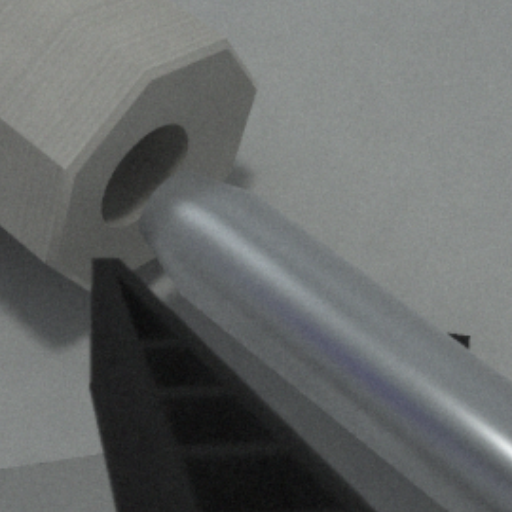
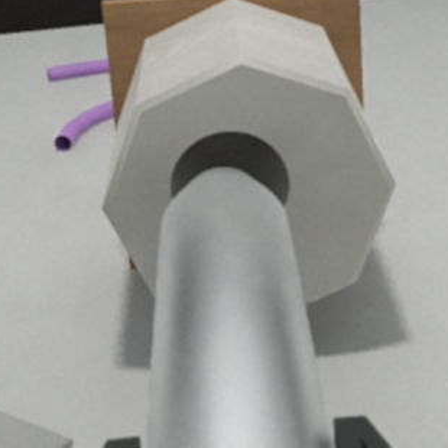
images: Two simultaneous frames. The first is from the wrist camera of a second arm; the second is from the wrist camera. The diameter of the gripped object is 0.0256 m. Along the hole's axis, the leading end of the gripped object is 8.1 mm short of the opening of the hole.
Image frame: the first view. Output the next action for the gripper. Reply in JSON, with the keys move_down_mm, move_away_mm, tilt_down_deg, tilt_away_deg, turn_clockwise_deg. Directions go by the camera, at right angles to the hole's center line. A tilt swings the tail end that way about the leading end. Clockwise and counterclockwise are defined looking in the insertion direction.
{"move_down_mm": -1.8, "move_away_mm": 0.4, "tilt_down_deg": 0, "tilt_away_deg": 0, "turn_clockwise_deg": 0}
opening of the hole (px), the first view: [145, 176]
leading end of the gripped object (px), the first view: [167, 204]
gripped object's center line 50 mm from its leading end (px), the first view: [354, 349]
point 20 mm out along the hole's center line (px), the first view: [215, 229]
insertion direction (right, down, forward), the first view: [-0.71, -0.55, 0.44]
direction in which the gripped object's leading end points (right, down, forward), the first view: [-0.71, -0.55, 0.44]
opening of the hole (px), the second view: [230, 187]
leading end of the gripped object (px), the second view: [223, 204]
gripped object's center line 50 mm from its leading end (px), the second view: [230, 323]
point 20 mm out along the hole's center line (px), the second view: [233, 225]
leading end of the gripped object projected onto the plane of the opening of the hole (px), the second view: [222, 190]
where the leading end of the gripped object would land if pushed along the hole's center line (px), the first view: [139, 182]
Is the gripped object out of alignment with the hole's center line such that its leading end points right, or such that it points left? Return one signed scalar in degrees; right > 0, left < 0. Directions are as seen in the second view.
0
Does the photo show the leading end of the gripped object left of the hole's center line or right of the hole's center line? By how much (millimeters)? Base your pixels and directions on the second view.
left, 2 mm
